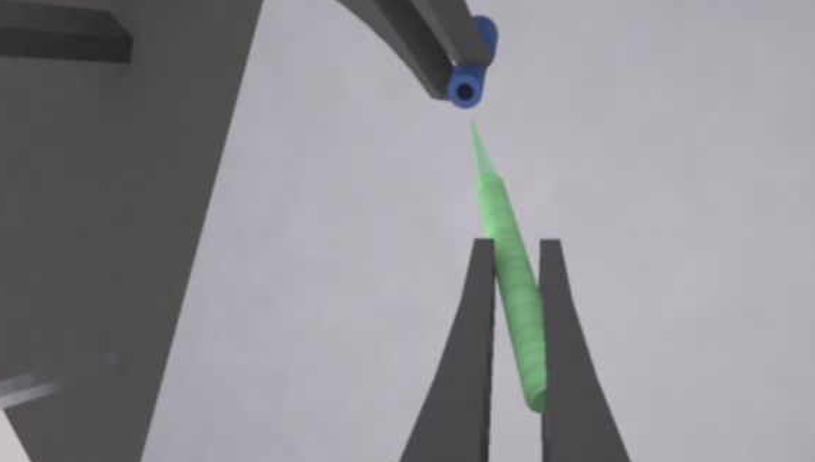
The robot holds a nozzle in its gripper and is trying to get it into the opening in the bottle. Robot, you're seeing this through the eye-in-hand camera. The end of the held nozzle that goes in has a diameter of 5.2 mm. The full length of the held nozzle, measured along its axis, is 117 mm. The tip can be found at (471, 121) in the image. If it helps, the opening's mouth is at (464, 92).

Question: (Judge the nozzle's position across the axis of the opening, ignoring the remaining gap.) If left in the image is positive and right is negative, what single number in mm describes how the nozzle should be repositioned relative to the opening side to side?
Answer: +4 mm
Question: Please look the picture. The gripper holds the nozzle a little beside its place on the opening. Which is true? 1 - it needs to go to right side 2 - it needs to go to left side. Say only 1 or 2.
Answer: 2
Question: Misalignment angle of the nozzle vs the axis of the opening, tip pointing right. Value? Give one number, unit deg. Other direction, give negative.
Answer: -9
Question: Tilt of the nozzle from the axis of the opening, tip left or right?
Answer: Left
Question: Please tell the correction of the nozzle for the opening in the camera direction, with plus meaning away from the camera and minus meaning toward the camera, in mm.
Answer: +1 mm
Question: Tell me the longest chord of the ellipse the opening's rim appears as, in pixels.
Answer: 18 px
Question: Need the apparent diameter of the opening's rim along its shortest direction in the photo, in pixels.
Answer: 17 px
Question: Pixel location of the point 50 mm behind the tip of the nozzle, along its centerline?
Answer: (492, 194)
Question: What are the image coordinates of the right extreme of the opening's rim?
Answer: (473, 94)
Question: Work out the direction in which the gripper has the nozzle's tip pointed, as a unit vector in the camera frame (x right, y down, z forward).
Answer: [-0.17, -0.49, 0.85]
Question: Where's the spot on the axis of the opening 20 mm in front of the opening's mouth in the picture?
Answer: (460, 111)
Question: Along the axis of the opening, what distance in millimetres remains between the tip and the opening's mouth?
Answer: 30 mm
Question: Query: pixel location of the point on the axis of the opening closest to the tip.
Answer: (457, 121)
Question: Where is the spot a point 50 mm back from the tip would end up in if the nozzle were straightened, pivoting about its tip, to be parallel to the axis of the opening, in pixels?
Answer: (457, 194)
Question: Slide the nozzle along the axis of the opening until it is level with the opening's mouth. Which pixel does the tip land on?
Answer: (477, 92)
